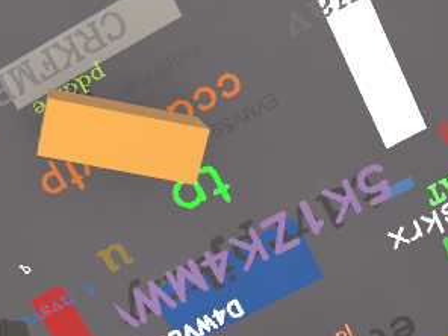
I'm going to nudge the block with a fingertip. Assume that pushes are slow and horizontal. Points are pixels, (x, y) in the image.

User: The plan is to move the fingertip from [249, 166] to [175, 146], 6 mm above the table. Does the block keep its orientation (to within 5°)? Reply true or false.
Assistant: true
